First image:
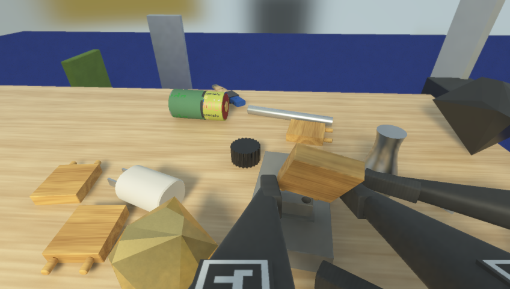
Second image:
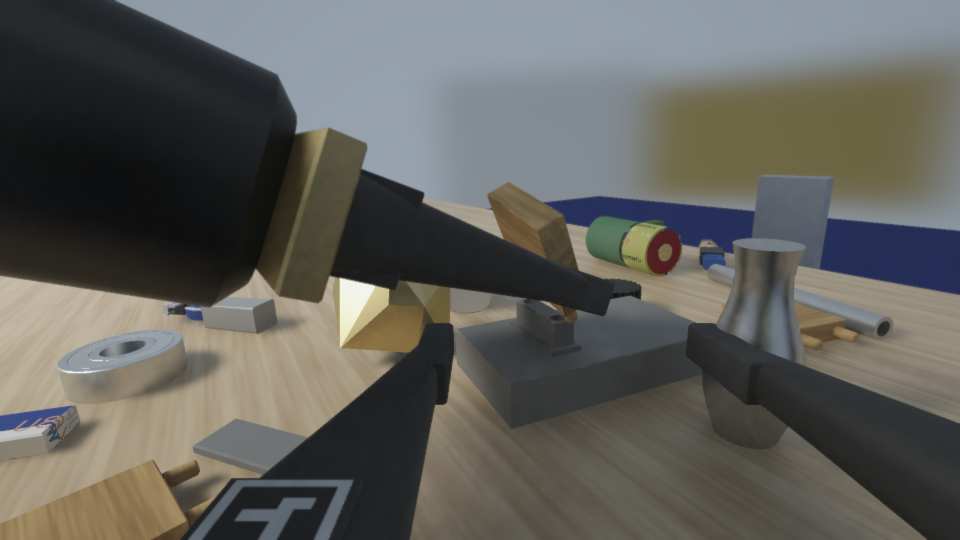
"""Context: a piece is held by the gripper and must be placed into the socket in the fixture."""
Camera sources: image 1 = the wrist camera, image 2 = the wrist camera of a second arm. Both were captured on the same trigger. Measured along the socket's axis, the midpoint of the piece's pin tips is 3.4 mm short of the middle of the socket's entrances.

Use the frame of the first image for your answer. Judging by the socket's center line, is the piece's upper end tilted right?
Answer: Yes
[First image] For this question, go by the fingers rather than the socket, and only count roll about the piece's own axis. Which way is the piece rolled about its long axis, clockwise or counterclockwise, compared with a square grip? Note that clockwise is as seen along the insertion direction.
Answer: Clockwise
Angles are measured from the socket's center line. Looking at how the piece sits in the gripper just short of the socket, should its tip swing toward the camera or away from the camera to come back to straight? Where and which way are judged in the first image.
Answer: Its tip should swing 26° toward the camera.
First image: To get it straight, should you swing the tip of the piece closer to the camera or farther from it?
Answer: closer
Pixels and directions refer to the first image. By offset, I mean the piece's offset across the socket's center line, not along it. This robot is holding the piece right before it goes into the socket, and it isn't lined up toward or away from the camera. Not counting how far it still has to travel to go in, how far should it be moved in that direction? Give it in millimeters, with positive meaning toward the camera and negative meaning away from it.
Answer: +1.9 mm
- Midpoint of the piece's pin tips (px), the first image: [298, 192]
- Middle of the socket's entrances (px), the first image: [288, 197]
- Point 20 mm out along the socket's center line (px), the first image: [291, 171]
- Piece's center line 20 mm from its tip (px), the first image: [310, 180]
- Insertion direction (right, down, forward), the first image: [0.00, 0.84, 0.55]
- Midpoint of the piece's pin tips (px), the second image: [555, 304]
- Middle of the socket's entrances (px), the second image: [543, 309]
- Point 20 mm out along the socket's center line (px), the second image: [543, 257]
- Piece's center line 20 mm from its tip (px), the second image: [541, 263]
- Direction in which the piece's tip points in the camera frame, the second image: [0.33, 0.73, 0.59]
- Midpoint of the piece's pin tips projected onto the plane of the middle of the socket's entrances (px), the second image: [555, 312]
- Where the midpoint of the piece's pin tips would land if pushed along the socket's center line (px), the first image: [298, 196]
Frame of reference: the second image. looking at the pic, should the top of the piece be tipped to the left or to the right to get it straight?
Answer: right
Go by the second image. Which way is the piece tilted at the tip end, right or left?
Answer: Right
